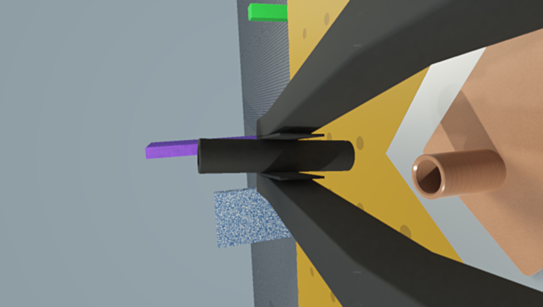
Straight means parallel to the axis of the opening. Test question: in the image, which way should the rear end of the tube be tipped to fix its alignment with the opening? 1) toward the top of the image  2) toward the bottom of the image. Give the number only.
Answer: 2

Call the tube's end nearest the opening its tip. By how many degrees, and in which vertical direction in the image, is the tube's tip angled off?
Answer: 4° down

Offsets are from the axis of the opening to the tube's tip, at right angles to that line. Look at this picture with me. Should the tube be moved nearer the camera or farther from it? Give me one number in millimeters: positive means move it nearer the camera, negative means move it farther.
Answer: +21 mm

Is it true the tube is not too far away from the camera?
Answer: No

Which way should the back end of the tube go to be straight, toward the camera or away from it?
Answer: Away from the camera, by 2°.

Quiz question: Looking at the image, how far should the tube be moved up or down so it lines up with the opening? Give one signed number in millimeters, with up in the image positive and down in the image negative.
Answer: -14 mm
